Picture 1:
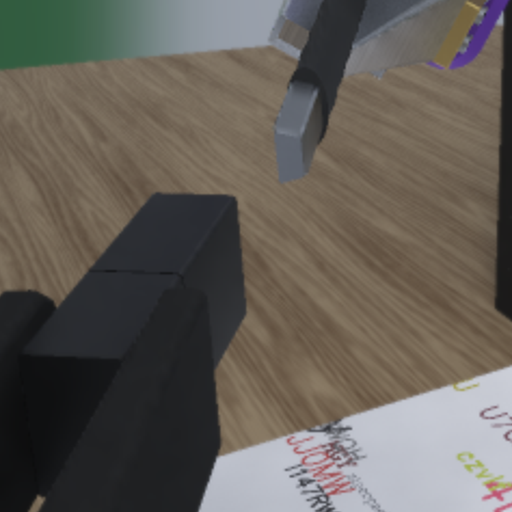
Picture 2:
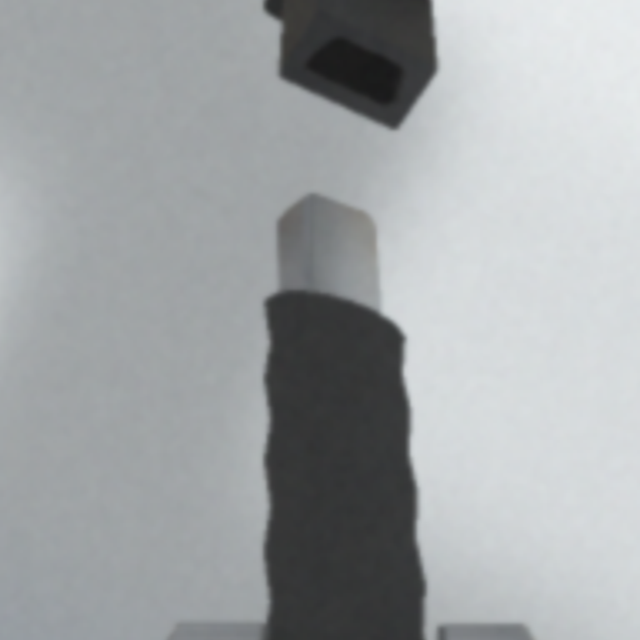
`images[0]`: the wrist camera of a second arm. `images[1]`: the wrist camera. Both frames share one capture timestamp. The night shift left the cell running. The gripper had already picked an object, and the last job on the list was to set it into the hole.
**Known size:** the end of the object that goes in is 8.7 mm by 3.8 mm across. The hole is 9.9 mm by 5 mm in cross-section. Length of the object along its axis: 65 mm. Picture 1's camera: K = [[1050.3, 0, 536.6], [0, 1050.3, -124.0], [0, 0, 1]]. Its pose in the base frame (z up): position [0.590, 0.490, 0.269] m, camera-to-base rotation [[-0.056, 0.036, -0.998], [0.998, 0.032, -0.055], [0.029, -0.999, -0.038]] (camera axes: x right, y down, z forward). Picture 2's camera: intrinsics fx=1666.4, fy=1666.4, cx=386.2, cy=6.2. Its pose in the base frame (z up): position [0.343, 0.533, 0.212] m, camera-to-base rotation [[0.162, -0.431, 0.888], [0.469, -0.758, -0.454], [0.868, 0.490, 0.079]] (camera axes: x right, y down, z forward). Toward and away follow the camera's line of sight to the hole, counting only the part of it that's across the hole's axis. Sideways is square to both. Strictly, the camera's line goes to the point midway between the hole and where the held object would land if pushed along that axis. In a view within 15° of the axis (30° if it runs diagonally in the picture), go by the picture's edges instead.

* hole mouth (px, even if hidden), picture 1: (199, 255)
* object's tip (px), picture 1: (289, 158)
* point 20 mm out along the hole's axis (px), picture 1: (265, 159)
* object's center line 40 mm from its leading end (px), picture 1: (340, 16)
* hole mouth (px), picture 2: (358, 71)
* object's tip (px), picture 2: (331, 215)
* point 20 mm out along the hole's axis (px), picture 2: (359, 191)
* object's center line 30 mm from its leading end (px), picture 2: (343, 514)
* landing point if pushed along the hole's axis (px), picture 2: (333, 52)
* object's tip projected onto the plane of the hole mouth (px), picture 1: (209, 283)
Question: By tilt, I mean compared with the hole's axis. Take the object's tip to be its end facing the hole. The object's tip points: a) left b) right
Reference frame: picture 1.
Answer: b
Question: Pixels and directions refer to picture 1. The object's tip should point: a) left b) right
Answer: a
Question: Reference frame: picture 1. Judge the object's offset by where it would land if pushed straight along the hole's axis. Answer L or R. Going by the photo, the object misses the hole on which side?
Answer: R
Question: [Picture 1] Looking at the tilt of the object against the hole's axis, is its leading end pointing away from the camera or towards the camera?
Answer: away
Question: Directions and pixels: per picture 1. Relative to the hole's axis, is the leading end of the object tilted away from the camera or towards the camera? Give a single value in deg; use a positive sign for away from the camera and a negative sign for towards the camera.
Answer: 2
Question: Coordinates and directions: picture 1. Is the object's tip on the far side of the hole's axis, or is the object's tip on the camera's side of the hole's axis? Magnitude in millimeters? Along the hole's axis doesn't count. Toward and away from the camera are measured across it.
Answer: far side, 2 mm
